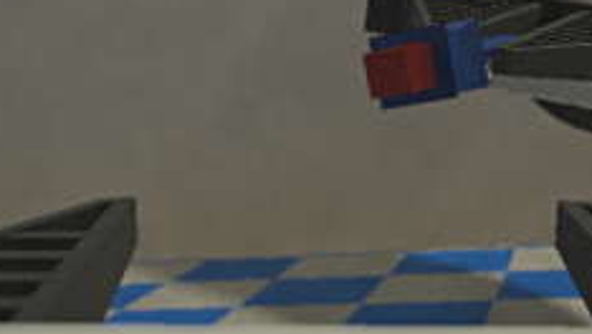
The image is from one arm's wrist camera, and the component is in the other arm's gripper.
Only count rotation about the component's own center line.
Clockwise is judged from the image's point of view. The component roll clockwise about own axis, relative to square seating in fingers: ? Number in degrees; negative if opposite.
-20
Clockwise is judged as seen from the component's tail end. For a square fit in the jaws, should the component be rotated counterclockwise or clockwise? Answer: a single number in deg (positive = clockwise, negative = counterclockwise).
-20
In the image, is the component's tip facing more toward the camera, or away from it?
Toward
